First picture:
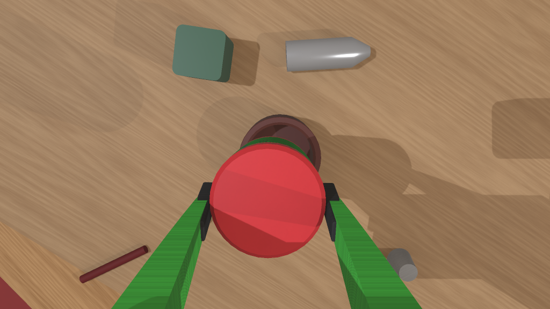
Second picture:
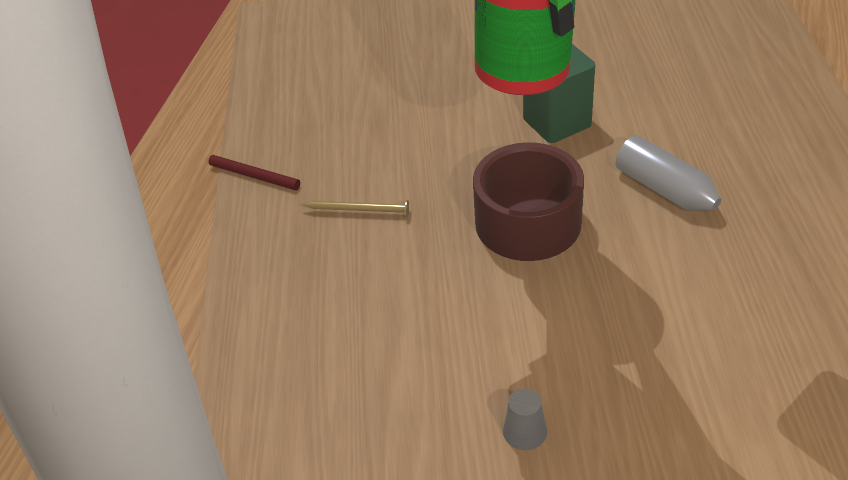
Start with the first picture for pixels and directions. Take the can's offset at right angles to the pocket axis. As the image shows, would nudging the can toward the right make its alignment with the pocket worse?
No
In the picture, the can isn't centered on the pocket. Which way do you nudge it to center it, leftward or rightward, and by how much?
Rightward, 5.6 mm
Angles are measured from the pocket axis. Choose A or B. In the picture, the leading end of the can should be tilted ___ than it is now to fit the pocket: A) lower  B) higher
B
